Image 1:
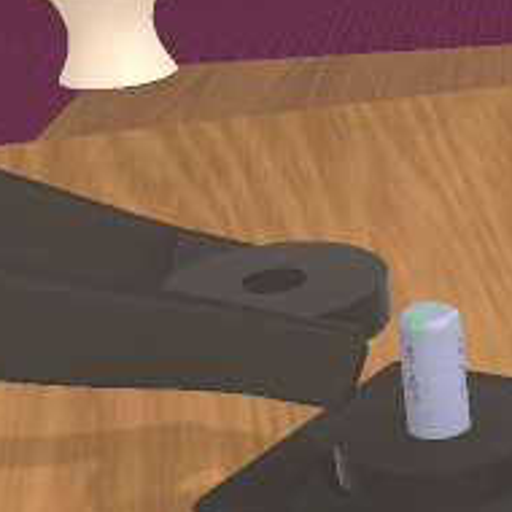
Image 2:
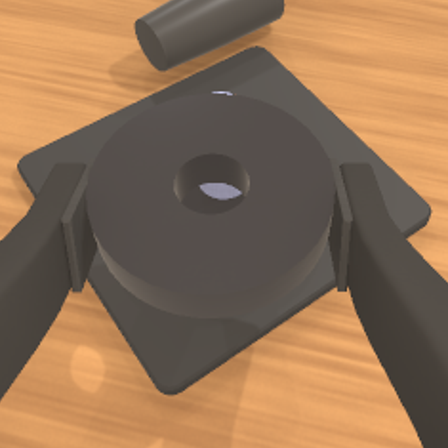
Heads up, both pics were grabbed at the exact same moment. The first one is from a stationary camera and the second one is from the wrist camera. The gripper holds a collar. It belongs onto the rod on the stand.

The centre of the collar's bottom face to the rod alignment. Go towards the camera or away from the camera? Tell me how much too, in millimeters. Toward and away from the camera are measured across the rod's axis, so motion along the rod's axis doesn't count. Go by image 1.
8.4 mm away
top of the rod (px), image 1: (427,311)
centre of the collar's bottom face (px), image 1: (280,323)
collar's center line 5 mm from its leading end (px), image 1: (276,296)
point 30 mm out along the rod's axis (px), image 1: (411,151)
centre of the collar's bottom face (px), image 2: (214,211)
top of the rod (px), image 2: (220,108)
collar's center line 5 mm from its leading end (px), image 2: (212,193)
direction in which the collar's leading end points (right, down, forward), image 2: [-0.02, 0.59, 0.80]
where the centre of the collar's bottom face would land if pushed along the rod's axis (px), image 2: (215,224)
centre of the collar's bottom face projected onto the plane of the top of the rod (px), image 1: (283,345)
